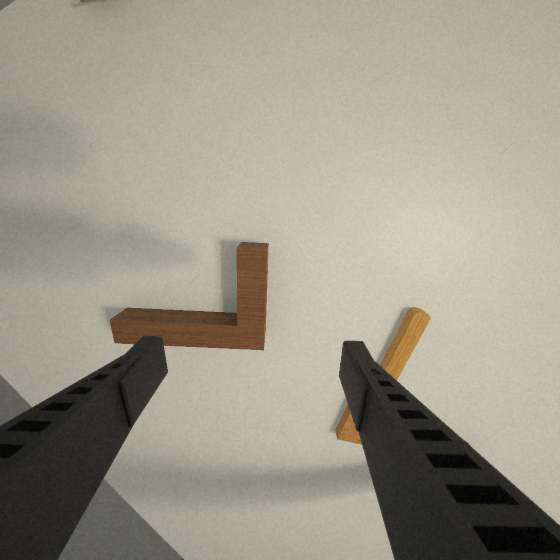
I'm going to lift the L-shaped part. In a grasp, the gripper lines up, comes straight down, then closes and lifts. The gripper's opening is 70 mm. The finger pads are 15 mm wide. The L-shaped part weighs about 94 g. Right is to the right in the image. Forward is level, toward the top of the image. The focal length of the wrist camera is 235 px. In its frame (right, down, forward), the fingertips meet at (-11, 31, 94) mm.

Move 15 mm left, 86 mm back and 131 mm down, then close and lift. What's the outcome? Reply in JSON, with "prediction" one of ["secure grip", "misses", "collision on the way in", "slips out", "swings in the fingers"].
{"prediction": "collision on the way in"}
